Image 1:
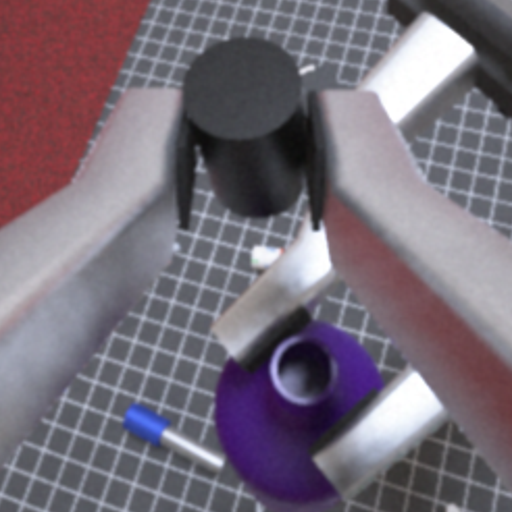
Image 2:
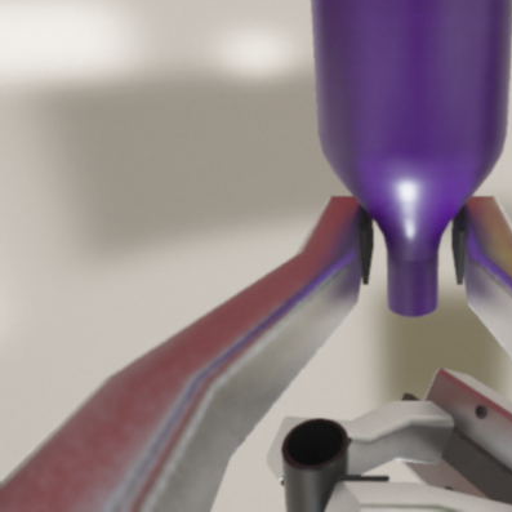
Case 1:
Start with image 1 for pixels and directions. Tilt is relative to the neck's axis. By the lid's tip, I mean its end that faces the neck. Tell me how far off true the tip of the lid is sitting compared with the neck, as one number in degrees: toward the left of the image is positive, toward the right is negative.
-3°

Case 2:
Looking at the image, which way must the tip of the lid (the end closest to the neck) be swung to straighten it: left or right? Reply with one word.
left

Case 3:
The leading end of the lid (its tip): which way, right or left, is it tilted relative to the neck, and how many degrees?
Right, 3°

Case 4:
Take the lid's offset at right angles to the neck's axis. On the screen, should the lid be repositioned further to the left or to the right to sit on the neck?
It should be repositioned further to the right.

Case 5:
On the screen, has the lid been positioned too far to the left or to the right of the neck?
It has been positioned too far to the left.

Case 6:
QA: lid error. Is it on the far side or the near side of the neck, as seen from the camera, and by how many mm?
Far side, 23 mm
